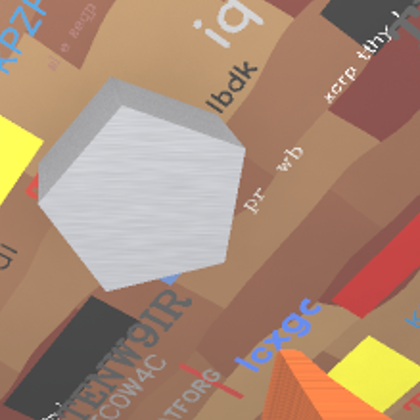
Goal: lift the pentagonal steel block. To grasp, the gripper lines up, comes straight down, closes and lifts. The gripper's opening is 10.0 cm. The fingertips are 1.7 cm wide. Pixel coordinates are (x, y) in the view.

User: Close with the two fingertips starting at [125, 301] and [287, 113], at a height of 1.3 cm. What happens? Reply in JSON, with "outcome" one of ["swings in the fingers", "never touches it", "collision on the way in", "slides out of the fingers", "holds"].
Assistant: {"outcome": "slides out of the fingers"}
